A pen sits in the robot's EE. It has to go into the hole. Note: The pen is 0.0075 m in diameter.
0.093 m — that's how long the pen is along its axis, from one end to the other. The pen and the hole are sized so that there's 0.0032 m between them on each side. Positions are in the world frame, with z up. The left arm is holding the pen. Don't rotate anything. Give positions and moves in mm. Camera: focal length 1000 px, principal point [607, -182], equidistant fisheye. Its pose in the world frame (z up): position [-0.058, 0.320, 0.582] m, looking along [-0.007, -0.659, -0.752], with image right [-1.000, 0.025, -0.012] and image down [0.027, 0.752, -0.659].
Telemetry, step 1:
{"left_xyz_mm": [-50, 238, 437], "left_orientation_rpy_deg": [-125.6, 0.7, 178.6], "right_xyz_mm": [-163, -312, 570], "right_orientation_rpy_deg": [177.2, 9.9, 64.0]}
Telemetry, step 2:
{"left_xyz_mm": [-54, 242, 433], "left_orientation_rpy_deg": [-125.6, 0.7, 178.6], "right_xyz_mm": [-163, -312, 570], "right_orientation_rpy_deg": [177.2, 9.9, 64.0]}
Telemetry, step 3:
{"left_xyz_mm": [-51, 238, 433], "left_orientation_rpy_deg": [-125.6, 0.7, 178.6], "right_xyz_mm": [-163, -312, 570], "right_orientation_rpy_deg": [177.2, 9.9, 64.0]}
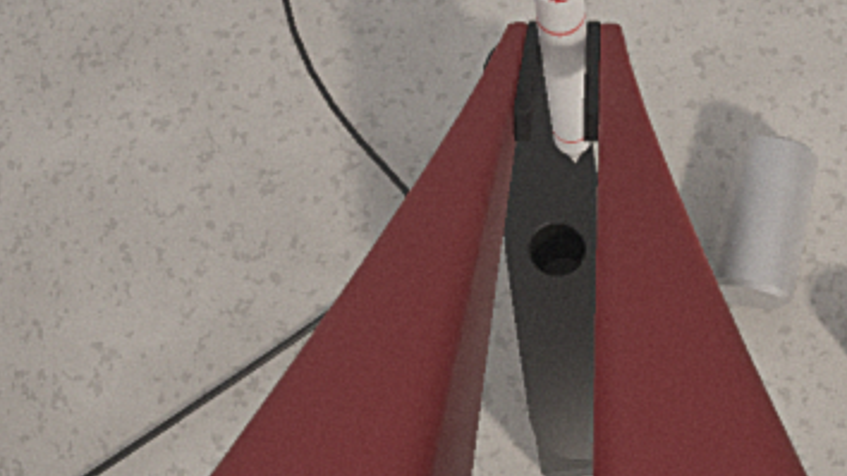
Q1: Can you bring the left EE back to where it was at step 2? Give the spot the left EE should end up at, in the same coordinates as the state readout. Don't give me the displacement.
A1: [-54, 242, 433]
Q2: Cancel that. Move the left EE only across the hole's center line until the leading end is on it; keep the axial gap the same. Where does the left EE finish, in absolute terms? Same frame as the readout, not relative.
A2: [-45, 249, 432]
